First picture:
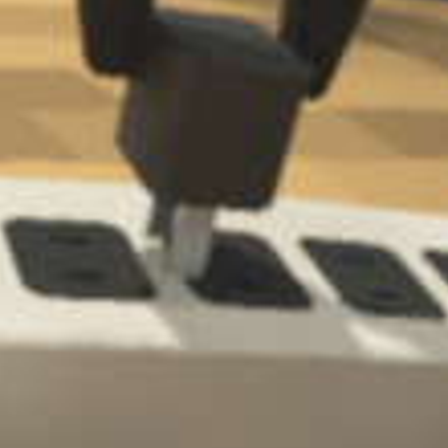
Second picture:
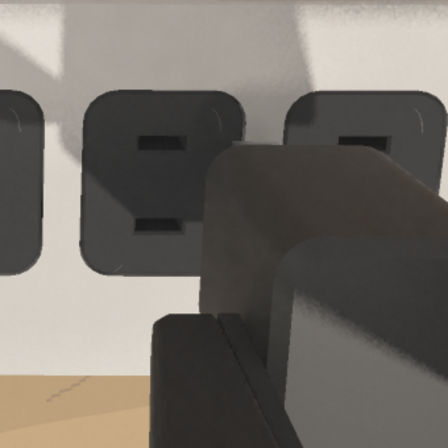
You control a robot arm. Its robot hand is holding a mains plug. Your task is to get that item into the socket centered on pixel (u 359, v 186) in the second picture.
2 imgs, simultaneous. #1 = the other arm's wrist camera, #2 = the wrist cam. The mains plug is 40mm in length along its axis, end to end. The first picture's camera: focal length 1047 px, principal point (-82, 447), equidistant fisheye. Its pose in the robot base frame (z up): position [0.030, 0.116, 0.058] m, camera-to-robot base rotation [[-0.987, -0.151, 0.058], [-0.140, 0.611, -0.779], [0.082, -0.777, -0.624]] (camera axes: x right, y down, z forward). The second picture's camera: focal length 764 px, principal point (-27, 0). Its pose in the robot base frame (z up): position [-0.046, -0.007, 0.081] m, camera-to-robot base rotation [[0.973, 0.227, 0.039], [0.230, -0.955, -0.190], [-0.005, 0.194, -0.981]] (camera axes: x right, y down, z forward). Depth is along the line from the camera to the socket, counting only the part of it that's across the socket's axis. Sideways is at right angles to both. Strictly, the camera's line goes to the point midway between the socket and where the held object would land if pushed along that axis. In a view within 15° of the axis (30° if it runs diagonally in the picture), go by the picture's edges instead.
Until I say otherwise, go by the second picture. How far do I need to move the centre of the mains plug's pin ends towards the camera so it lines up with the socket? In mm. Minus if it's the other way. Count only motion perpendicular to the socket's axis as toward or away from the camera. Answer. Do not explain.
-11.6
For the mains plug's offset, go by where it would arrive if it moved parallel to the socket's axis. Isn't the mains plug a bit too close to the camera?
Yes
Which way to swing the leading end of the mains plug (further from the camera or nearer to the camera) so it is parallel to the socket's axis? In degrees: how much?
1 degree nearer
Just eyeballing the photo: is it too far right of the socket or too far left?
It's too far left.
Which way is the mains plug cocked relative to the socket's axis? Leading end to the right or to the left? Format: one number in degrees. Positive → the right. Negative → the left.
0
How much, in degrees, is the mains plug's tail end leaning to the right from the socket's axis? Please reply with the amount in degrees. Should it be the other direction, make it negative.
0
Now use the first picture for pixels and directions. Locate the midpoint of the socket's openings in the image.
(77, 256)
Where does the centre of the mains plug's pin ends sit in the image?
(170, 256)
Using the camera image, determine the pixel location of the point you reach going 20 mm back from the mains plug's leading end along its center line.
(197, 150)
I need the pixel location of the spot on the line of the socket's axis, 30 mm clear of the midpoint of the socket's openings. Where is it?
(107, 88)
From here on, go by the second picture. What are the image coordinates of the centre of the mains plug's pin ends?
(250, 187)
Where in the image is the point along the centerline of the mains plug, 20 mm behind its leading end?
(306, 259)
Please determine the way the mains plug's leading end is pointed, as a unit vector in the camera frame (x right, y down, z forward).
[0.02, -0.18, 0.98]
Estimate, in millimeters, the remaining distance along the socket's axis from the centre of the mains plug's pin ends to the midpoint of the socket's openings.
1.2 mm
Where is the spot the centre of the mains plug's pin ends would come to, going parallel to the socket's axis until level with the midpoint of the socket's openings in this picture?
(247, 183)
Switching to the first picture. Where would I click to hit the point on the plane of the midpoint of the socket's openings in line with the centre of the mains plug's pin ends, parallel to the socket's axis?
(168, 262)
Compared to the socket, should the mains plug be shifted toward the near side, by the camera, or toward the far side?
Toward the near side, 5.4 mm.
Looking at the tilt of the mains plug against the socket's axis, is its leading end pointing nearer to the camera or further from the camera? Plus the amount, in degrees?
0 degrees
